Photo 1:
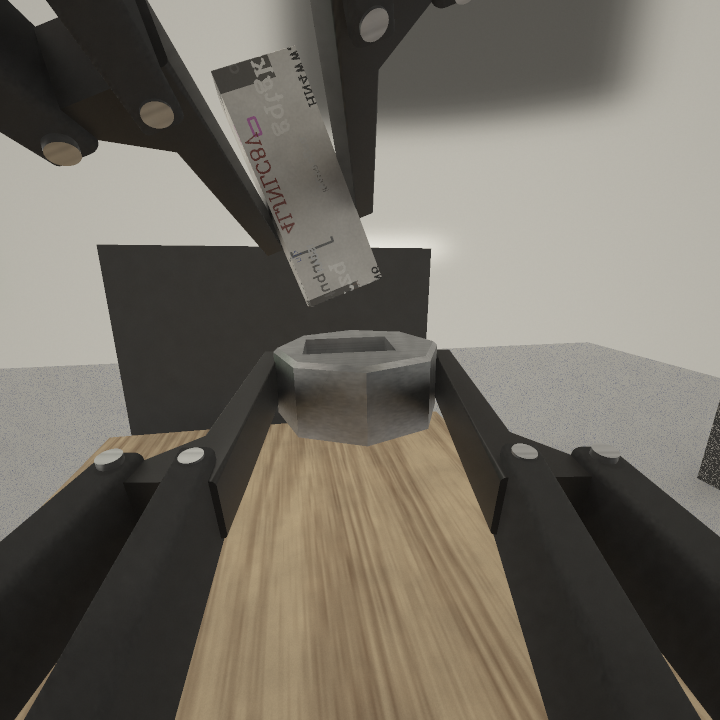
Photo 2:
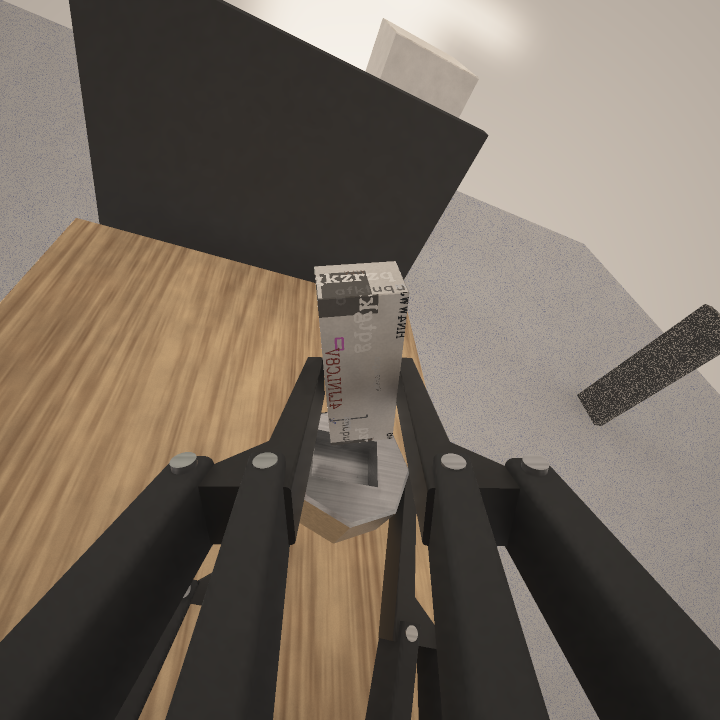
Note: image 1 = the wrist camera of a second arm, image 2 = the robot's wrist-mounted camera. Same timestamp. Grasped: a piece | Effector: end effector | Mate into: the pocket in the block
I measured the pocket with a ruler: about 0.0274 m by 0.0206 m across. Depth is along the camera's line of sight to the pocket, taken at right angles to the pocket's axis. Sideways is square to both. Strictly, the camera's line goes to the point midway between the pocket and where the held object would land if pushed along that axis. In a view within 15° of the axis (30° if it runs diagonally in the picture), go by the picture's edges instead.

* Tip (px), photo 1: (343,293)
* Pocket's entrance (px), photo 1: (347,344)
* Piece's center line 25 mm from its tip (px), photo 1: (312,216)
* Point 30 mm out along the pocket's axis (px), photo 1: (344,246)
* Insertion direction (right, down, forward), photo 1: [0.02, 0.96, 0.27]
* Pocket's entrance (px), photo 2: (346,457)
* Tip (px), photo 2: (358,424)
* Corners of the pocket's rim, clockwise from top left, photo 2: (316,429), (376,441), (377,487), (311,475)
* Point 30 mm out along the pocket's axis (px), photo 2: (374,419)
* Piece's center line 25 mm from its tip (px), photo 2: (359,381)
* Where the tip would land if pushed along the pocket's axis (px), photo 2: (345,443)
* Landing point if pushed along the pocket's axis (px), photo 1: (344,340)

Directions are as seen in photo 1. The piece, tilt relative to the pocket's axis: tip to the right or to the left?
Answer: Right

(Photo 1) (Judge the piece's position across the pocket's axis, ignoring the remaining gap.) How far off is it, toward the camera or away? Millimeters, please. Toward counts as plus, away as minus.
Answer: -6 mm

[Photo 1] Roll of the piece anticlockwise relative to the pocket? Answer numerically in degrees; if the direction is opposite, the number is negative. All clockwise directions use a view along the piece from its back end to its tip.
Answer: 8.3

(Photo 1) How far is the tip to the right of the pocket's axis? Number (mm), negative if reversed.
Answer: -1

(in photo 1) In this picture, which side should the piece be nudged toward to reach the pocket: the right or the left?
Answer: It should be nudged toward the right.

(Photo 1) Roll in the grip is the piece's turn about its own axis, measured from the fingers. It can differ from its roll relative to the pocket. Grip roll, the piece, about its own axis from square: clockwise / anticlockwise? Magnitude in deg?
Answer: 8.3 degrees anticlockwise

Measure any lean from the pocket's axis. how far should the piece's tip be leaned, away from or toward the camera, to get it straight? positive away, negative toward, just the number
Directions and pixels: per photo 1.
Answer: +2.2°

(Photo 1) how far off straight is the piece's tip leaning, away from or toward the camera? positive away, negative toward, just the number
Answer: -2.2°
